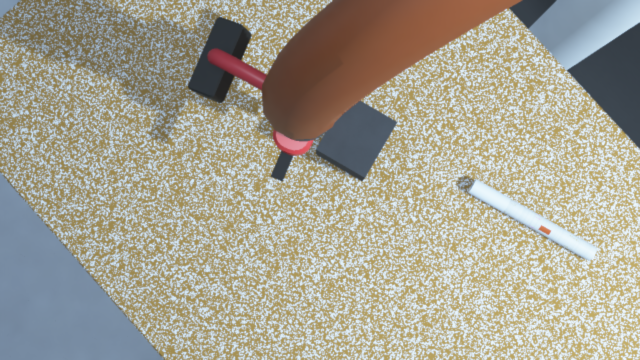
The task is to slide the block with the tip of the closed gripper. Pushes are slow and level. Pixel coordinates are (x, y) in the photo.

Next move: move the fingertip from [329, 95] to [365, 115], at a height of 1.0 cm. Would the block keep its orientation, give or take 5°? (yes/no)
no
